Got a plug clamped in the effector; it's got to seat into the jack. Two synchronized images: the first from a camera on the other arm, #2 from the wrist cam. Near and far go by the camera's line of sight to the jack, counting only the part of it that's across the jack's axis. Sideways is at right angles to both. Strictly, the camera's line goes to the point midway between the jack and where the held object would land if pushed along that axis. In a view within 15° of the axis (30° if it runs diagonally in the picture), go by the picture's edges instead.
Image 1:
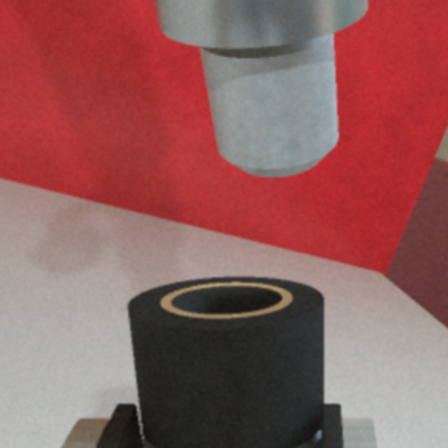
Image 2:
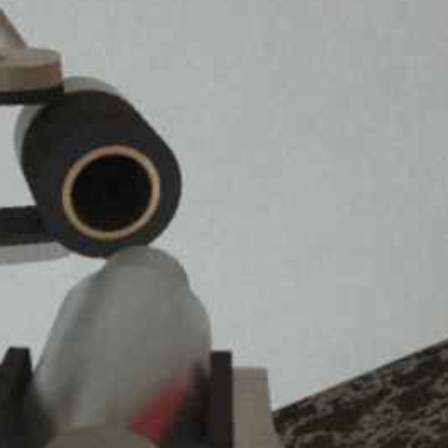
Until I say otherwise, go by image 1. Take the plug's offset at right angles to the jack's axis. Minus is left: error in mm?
6.4 mm

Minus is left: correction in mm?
-6.4 mm

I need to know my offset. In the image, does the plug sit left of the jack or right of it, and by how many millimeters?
Right of it, 6.4 mm

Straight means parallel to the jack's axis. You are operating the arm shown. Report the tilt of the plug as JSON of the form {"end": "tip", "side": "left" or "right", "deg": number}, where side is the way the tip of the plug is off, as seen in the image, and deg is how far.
{"end": "tip", "side": "right", "deg": 5.6}

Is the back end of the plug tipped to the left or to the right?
left

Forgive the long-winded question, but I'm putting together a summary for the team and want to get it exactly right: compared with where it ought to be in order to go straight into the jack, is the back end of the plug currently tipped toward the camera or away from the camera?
Toward

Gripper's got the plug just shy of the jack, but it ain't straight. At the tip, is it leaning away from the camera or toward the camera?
Away
